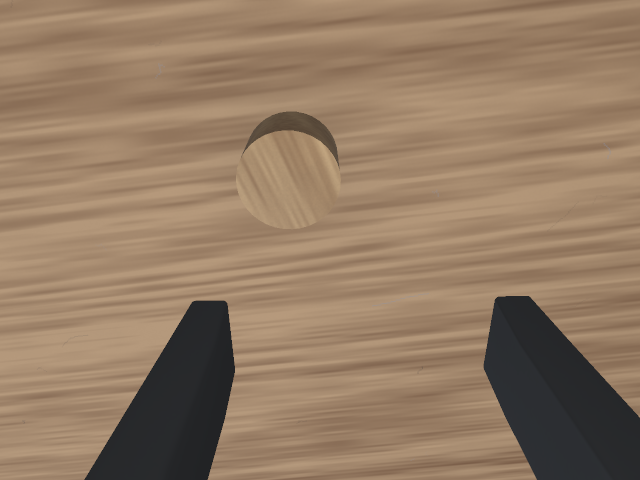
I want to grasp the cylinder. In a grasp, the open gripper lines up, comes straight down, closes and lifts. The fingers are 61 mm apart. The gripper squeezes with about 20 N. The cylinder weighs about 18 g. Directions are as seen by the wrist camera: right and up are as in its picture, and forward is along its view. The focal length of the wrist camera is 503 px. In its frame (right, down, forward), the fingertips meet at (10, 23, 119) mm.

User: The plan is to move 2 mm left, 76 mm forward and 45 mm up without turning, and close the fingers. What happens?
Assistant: A finger hits the cylinder on the way in.

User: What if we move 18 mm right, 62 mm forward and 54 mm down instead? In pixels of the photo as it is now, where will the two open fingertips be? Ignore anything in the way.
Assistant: (311, 454) and (480, 452)

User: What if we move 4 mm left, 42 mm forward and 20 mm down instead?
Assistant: (242, 373) and (432, 371)

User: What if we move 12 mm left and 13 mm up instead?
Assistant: (181, 282) and (438, 278)

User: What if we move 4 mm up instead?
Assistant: (231, 321) and (488, 318)

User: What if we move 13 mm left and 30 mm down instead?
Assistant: (178, 465) and (435, 462)

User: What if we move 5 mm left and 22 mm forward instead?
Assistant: (226, 323) and (443, 320)

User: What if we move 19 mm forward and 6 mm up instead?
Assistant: (243, 304) and (465, 301)
